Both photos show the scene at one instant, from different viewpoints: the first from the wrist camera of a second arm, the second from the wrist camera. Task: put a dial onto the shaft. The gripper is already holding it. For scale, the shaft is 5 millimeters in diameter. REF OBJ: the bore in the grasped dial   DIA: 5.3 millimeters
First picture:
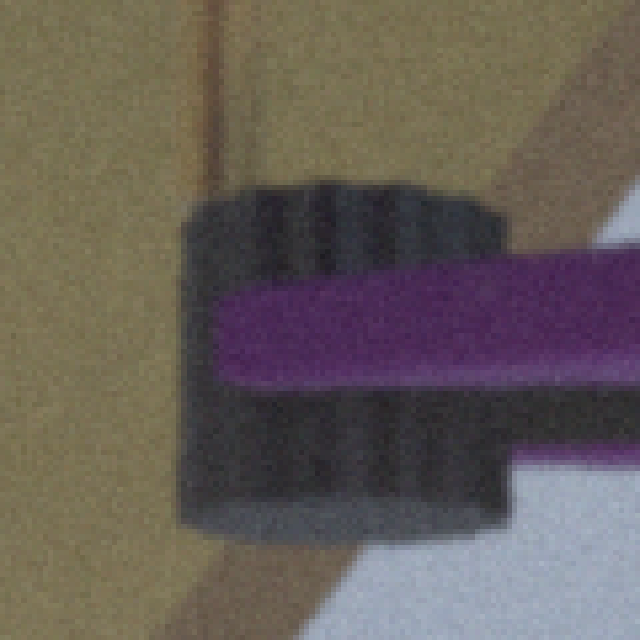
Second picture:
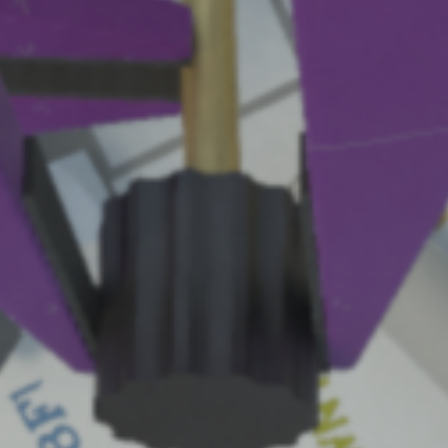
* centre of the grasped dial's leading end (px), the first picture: (346, 225)
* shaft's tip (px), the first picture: (218, 206)
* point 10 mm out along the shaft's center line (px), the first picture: (217, 385)
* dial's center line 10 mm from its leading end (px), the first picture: (346, 404)
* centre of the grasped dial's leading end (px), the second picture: (210, 226)
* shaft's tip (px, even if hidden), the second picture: (215, 254)
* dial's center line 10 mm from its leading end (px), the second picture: (208, 341)
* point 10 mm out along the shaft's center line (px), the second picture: (218, 363)
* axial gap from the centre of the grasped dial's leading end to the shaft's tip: 1.2 mm
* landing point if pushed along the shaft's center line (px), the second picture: (209, 212)
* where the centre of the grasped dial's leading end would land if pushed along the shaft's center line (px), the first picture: (345, 203)
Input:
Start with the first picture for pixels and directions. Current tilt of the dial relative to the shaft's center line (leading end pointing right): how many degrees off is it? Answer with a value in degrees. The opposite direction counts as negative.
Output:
0
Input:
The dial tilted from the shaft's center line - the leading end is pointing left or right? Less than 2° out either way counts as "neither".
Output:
neither
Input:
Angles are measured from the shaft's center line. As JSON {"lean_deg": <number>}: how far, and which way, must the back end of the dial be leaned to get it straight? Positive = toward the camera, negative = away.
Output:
{"lean_deg": -2}
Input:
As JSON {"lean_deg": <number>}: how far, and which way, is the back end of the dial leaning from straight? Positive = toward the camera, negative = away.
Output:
{"lean_deg": 2}
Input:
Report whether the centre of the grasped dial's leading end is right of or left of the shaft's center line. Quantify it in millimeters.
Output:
6.9 mm right
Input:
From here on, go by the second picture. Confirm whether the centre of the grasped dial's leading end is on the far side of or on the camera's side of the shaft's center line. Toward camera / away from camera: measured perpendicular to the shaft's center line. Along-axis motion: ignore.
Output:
camera's side
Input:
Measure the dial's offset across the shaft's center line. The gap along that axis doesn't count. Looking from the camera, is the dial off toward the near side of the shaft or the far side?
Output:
Near side
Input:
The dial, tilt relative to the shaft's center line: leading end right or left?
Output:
right
